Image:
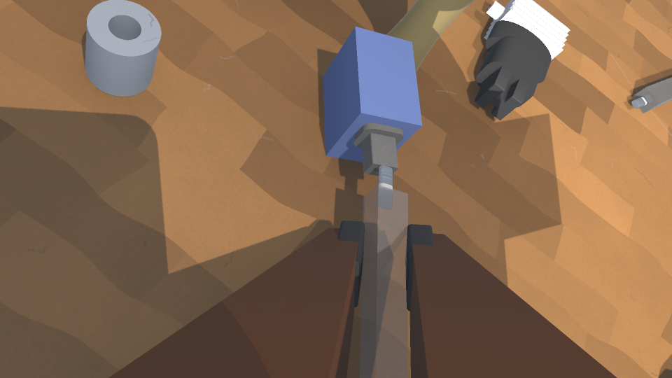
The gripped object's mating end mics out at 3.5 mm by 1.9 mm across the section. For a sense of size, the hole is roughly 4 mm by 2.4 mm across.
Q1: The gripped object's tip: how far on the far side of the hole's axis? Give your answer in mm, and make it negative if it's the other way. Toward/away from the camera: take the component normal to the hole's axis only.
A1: -1.6

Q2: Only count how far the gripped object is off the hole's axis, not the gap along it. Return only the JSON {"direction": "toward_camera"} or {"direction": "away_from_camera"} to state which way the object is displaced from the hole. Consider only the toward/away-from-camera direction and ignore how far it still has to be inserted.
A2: {"direction": "toward_camera"}

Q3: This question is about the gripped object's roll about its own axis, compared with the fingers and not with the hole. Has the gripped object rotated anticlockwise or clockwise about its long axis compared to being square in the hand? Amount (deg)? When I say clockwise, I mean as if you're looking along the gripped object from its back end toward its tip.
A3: Can't tell exactly from this view: probably between 34° clockwise and 2° clockwise. A closer look or another angle would help.

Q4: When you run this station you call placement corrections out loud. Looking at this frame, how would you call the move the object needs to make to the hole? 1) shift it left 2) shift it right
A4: 1

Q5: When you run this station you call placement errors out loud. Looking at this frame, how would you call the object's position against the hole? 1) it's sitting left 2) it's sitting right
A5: 2

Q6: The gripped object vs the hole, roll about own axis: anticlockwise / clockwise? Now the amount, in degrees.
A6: Unclear from this view: probably between 20° clockwise and 12° anticlockwise. A closer look or another angle would help.

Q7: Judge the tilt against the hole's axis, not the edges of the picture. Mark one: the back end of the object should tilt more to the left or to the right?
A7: right

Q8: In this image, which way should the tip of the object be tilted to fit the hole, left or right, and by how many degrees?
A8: Left, 5 degrees

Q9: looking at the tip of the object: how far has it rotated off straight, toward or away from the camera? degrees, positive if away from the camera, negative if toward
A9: +4°

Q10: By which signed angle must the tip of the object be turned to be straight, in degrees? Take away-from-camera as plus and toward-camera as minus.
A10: -4°

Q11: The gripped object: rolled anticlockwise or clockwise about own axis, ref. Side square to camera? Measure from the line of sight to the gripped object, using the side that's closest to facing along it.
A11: Clockwise

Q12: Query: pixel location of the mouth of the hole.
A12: [380, 170]

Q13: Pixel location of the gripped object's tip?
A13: [385, 168]

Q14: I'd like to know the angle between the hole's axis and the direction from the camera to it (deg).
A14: 63

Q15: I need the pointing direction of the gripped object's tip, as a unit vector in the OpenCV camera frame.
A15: [0.05, -0.87, 0.49]

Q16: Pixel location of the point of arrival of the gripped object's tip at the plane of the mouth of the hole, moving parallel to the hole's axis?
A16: [385, 167]
